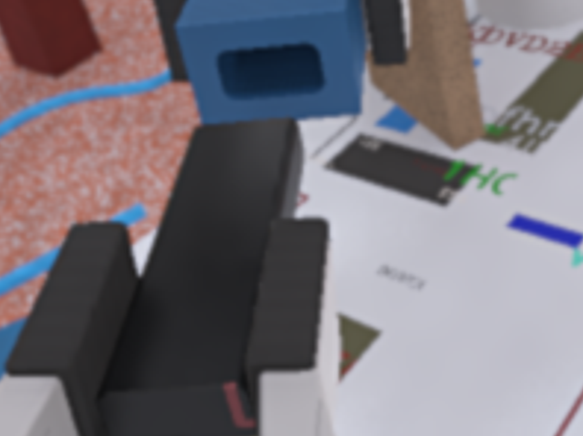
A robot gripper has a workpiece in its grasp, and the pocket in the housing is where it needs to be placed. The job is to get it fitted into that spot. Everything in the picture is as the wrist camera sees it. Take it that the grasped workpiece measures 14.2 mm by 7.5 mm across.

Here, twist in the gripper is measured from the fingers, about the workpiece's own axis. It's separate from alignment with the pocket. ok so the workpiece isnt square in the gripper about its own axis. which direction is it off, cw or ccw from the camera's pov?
ccw
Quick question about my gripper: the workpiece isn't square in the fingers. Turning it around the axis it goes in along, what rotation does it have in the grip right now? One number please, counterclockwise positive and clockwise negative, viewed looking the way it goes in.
4.9°
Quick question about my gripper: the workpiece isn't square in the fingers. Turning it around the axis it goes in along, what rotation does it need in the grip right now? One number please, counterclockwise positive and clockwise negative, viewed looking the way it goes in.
-4.9°
